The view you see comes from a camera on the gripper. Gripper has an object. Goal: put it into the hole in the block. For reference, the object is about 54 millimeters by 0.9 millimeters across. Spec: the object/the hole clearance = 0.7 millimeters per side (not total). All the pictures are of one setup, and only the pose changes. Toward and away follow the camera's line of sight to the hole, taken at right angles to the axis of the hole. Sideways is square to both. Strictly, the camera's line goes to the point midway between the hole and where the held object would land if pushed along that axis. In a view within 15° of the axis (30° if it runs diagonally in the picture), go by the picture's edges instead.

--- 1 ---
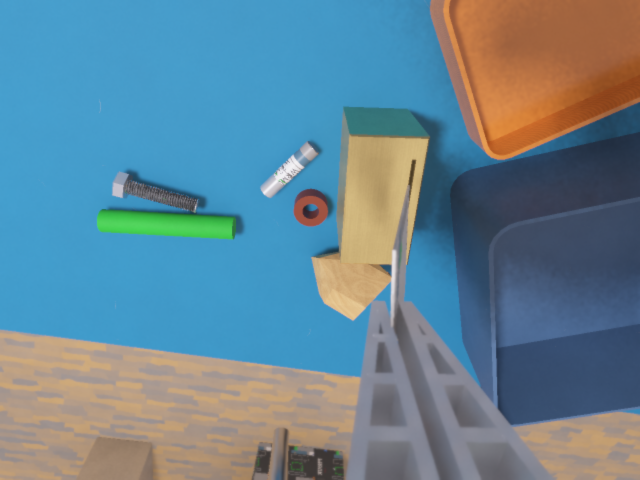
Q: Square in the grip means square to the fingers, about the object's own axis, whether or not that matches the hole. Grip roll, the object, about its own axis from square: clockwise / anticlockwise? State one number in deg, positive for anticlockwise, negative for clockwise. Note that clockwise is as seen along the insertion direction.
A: 4

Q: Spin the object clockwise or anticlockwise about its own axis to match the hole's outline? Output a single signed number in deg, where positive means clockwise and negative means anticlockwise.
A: 5
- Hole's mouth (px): (406, 209)
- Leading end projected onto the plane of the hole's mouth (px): (397, 216)

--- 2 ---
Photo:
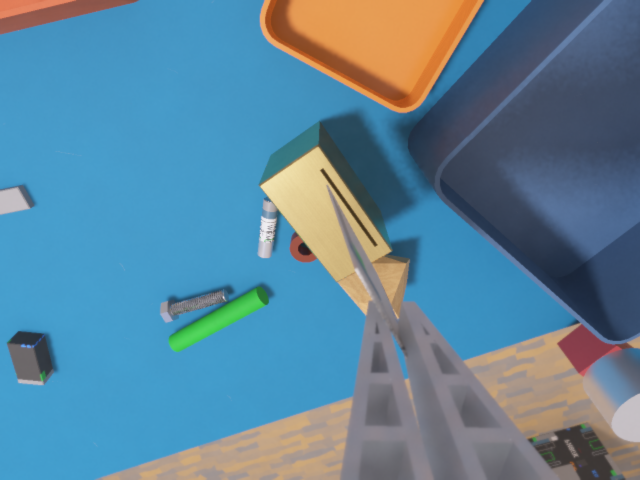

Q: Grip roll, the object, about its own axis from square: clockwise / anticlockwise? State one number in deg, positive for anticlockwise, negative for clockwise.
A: 30

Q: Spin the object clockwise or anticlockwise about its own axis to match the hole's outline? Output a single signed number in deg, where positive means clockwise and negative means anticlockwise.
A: -6
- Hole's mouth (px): (350, 209)
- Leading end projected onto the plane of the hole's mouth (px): (349, 208)

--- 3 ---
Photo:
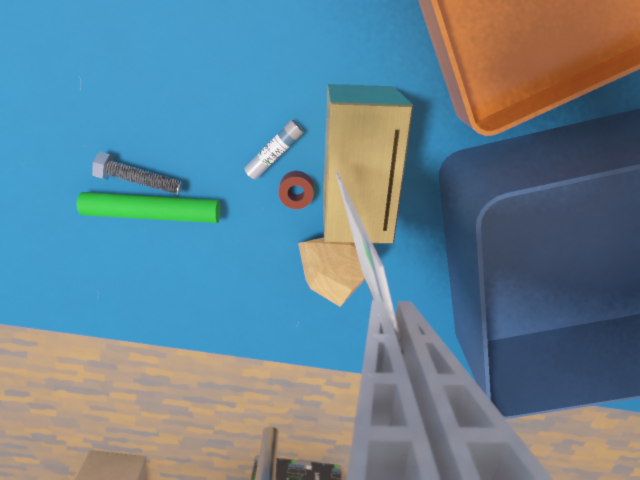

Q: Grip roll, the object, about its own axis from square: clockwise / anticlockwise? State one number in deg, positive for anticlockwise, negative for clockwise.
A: 17

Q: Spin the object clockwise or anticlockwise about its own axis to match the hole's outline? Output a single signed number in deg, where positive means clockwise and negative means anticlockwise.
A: 17
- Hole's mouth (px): (390, 183)
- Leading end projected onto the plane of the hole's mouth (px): (347, 204)

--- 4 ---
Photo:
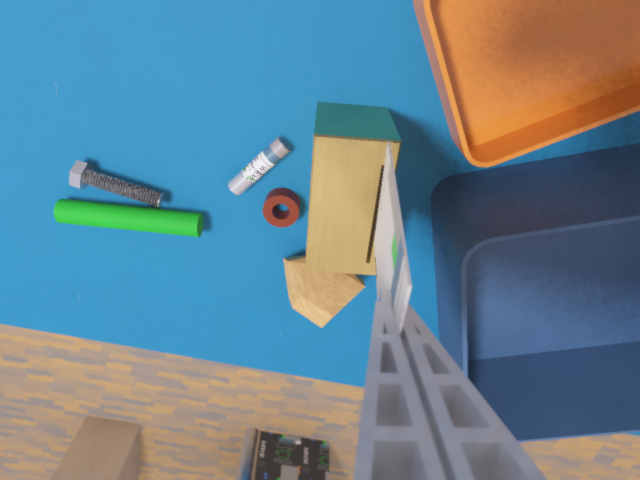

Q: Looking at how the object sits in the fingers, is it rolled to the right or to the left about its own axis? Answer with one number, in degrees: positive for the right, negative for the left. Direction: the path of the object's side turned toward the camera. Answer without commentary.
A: -1

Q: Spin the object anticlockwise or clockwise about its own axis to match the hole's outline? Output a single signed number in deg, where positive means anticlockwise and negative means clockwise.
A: -3
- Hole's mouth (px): (375, 217)
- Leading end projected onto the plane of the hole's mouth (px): (379, 190)

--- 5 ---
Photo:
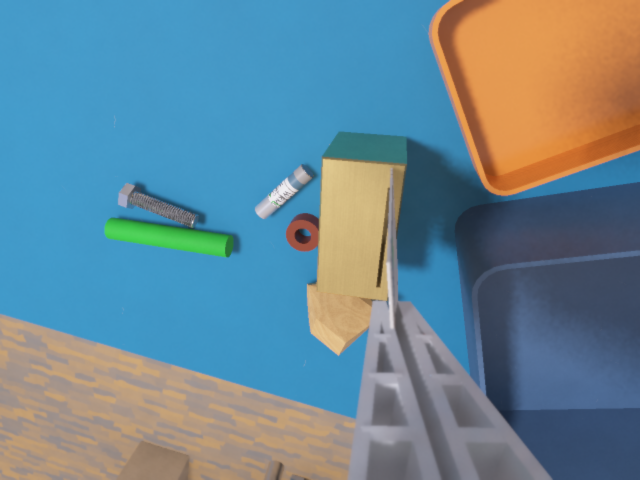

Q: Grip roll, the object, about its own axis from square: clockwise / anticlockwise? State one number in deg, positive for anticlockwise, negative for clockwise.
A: 9

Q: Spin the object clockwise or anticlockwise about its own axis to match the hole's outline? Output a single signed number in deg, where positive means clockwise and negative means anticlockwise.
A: 9
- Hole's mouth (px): (383, 240)
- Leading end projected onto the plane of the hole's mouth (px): (394, 221)

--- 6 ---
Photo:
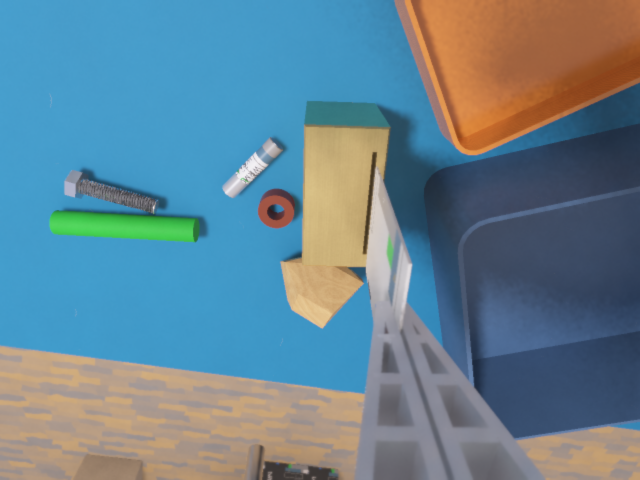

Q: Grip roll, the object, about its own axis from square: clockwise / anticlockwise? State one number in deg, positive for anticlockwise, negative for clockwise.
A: 0

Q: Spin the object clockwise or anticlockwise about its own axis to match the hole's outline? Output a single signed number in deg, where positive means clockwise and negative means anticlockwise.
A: 0
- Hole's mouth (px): (369, 206)
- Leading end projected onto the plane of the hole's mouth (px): (369, 212)

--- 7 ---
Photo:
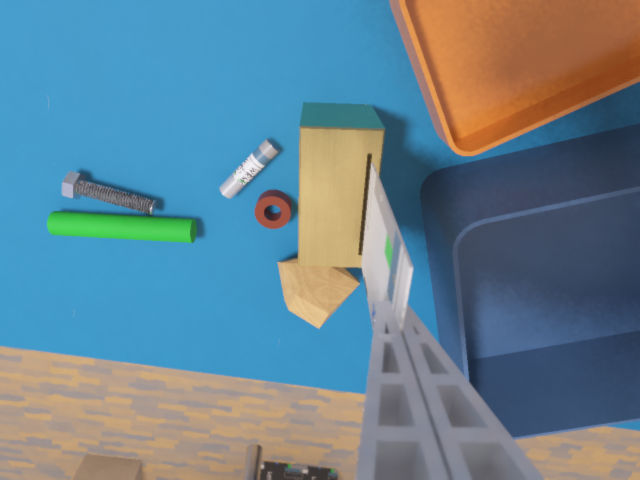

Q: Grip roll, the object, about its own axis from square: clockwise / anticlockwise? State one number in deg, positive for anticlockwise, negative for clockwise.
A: 0

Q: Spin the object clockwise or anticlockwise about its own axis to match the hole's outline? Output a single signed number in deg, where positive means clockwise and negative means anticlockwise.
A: 0
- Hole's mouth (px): (364, 207)
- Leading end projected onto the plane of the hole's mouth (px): (364, 207)

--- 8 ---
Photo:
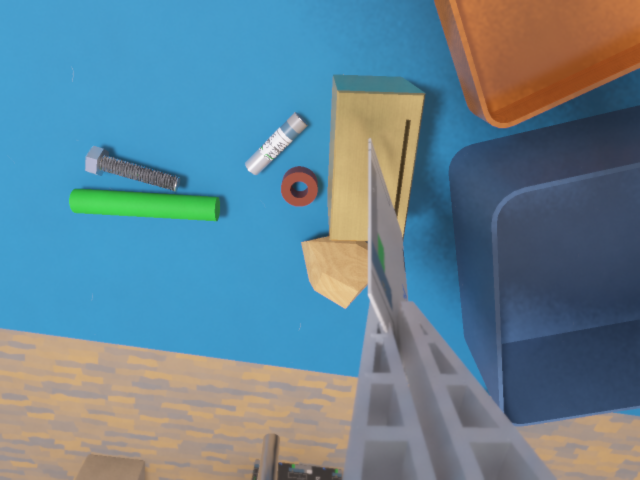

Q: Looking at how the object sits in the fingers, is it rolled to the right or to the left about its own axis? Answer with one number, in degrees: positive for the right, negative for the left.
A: -23

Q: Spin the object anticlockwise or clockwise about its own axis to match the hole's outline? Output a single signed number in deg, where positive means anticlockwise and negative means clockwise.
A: -23
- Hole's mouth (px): (400, 177)
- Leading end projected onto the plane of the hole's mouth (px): (382, 178)
